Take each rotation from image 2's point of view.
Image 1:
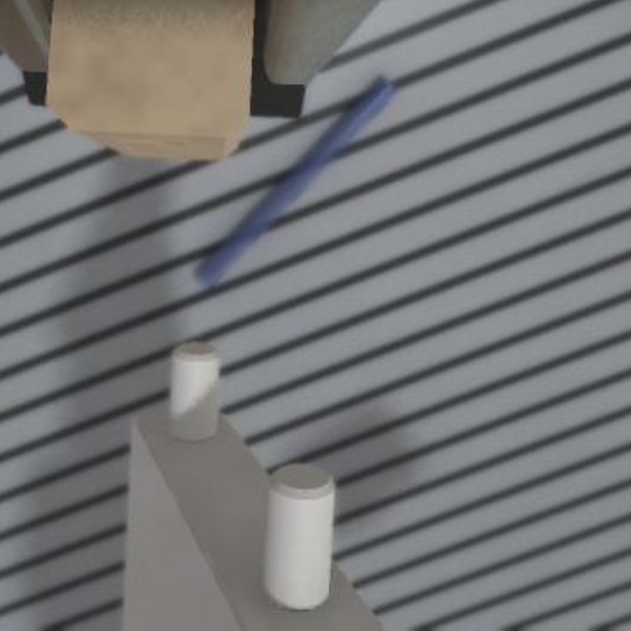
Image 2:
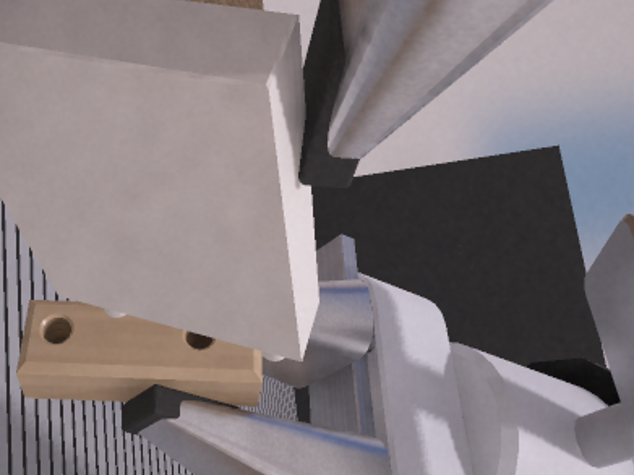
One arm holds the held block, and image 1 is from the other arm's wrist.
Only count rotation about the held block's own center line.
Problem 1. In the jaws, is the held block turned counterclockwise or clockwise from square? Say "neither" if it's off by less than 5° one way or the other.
Clockwise

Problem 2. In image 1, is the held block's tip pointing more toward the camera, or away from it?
Toward
